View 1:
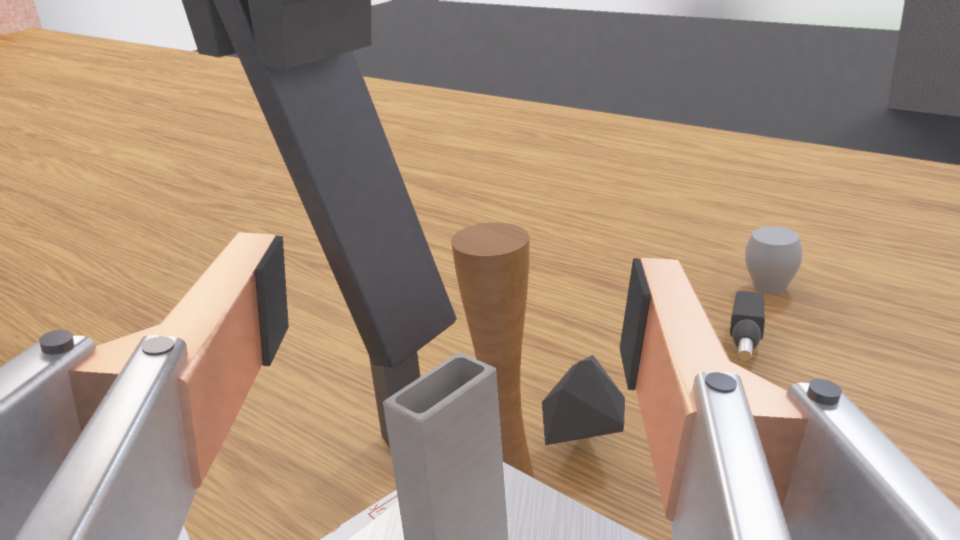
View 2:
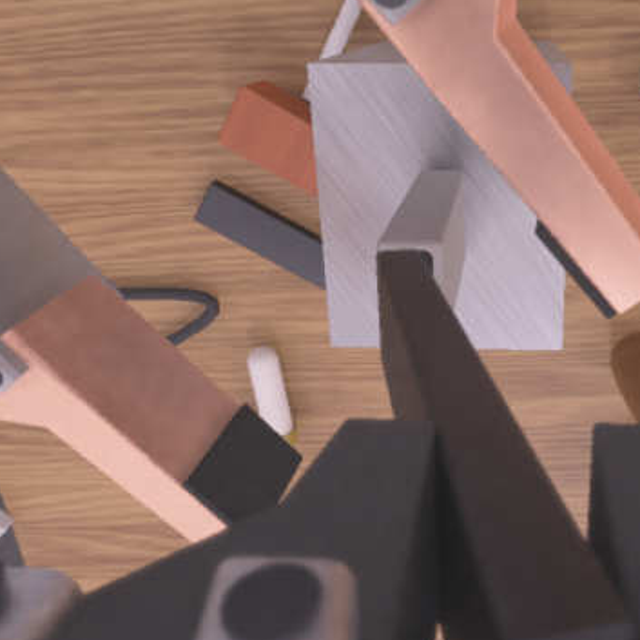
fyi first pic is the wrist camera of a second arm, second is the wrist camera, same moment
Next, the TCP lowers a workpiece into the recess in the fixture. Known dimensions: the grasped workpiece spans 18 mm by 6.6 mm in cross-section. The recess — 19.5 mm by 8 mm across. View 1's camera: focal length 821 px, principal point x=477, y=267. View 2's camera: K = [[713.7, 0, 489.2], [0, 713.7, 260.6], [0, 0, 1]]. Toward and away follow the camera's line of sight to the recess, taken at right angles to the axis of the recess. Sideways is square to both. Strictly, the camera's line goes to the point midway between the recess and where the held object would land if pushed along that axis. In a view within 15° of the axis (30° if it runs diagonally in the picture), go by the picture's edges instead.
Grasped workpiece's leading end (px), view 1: x=416, y=343
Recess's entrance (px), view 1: x=440, y=383
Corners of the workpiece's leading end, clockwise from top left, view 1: x=377, y=365, x=437, y=320, x=454, y=322, x=394, y=369
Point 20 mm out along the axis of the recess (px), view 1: x=430, y=297
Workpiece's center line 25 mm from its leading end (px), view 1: x=368, y=225
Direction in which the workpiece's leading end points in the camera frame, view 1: [0.33, 0.88, 0.34]
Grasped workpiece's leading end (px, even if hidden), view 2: x=399, y=305
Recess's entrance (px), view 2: x=411, y=303
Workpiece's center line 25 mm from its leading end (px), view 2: x=421, y=367
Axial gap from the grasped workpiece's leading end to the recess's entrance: 12.0 mm
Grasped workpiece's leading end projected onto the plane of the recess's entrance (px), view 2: x=410, y=277
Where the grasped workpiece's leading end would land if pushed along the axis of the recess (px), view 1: x=423, y=395
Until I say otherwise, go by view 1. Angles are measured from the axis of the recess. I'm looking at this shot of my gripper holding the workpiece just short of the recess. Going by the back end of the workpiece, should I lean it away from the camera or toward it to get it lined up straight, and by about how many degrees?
Toward the camera, 8°
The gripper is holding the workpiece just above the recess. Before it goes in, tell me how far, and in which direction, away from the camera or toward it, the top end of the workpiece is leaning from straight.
8 degrees, away from the camera
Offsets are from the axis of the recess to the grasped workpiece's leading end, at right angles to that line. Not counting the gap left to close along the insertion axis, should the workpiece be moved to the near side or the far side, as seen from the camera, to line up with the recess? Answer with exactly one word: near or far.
far
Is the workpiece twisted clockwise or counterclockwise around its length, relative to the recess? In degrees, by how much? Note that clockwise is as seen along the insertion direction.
0°
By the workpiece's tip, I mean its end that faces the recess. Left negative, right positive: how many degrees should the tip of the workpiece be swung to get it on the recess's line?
-14°
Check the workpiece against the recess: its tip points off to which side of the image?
Right
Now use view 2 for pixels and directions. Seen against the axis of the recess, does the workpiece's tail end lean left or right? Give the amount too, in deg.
Right, 12°
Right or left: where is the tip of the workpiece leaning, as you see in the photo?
left
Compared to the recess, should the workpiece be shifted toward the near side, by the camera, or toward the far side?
Toward the far side, 4.5 mm.
